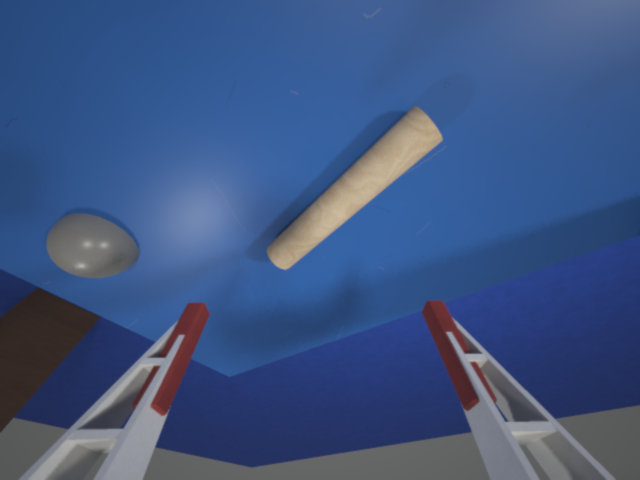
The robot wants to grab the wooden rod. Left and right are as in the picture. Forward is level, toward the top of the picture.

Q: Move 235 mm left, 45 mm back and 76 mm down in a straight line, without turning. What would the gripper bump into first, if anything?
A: The dome
